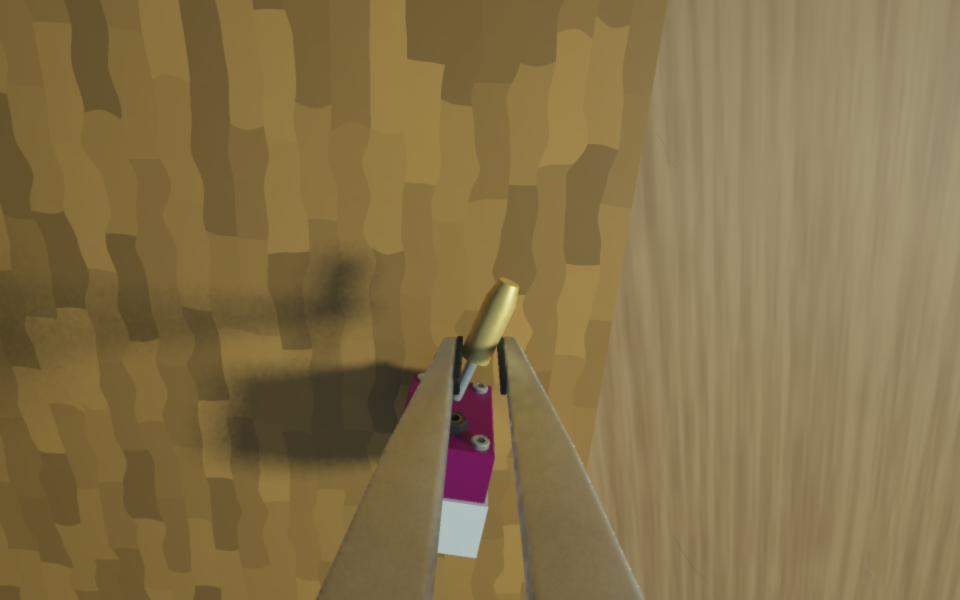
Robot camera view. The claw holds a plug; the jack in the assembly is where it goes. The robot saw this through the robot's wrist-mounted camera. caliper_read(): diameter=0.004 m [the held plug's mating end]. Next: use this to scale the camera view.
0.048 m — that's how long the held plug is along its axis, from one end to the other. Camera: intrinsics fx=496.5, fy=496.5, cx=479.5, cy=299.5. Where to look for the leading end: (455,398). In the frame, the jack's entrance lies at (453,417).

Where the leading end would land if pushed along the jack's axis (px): (452,415)
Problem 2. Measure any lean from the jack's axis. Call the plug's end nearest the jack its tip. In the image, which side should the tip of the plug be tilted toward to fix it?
Right
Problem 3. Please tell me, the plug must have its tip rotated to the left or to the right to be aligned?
To the right.
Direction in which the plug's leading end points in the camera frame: [-0.39, 0.87, 0.30]
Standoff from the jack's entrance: 7.0 mm
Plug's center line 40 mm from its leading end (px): (500,302)
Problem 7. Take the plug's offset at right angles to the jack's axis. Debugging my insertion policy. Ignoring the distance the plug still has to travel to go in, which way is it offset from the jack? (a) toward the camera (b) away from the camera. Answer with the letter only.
b
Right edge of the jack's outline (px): (459,418)
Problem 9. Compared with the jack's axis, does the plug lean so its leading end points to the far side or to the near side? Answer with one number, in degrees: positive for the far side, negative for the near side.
-1
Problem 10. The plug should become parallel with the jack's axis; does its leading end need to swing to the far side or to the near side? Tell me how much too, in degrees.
Far side, 1°
